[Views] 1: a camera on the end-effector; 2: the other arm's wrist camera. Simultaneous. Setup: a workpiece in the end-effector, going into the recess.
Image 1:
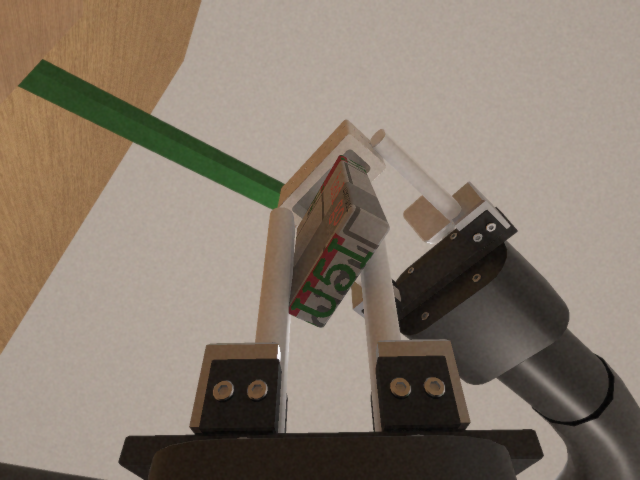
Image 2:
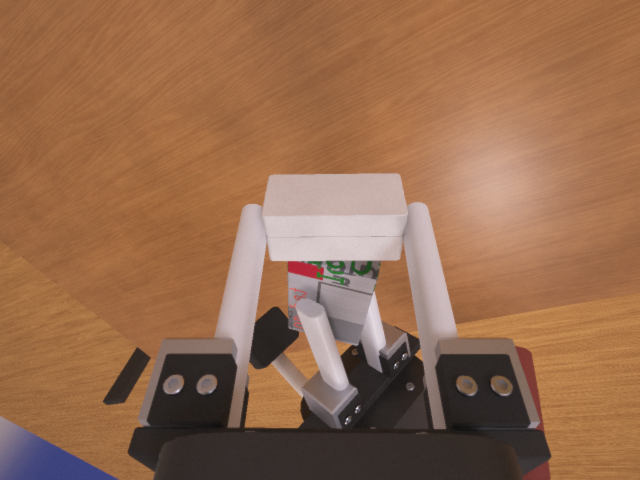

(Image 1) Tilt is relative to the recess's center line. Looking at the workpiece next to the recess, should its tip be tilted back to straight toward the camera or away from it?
Its tip should be tilted back toward the camera.
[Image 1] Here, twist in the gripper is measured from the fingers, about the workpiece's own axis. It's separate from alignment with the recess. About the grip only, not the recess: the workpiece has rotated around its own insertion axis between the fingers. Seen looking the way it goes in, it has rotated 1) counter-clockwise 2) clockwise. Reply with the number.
2
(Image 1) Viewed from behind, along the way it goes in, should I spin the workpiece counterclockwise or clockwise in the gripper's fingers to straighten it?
counterclockwise
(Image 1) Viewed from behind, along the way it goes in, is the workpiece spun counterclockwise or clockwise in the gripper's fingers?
clockwise
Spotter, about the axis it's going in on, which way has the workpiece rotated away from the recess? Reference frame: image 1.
Counterclockwise
